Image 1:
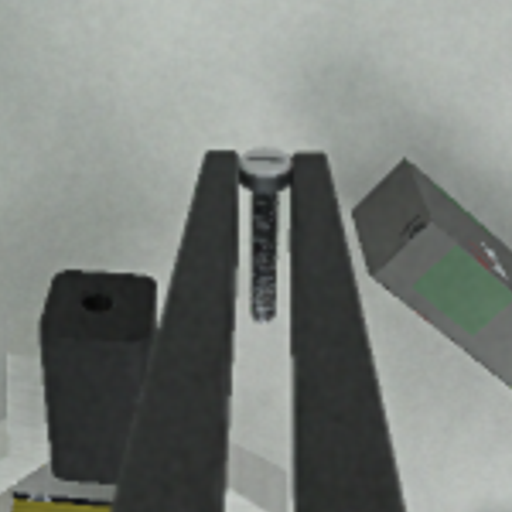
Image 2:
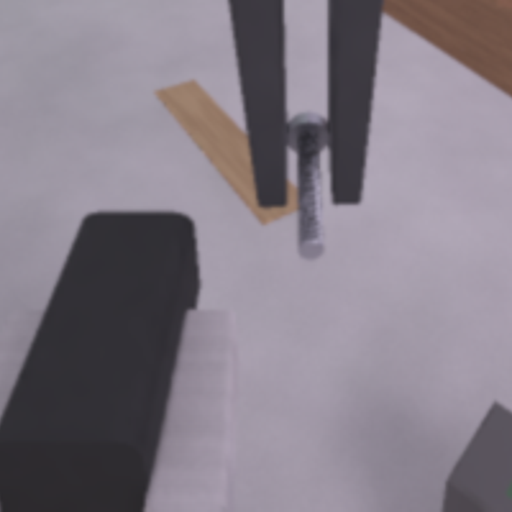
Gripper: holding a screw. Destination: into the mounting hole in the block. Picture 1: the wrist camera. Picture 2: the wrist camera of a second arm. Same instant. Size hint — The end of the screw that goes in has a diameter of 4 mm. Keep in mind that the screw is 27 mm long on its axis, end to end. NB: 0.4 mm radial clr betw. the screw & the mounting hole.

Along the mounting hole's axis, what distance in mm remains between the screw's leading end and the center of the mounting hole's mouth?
0.2 mm
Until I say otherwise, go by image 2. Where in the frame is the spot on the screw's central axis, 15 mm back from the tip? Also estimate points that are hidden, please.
[309, 176]
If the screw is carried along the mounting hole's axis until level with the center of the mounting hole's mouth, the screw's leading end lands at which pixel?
[311, 252]
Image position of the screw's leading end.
[311, 250]
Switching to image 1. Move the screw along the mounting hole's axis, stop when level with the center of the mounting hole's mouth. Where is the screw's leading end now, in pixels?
[262, 317]
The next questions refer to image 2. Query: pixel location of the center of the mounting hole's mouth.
[139, 261]
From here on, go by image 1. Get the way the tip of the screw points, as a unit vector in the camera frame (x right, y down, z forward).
[0.00, 0.85, 0.53]
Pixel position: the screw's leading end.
[262, 316]
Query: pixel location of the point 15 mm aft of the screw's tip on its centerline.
[264, 233]
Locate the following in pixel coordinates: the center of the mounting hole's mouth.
[97, 299]
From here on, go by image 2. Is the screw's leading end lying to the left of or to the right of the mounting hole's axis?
Right
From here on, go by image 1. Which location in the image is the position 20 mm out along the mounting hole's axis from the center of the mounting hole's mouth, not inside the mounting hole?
[93, 187]
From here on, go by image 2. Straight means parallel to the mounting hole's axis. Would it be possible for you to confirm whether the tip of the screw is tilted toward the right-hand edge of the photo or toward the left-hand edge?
It is tilted toward the right-hand edge.
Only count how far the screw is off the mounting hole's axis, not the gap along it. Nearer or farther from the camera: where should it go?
farther
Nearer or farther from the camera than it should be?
nearer
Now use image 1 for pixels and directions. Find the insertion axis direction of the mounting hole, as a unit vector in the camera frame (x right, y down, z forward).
[-0.05, 0.85, 0.52]
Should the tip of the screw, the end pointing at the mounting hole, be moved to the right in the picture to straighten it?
No
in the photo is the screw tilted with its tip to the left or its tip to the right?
right
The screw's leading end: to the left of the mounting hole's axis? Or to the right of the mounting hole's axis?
Right
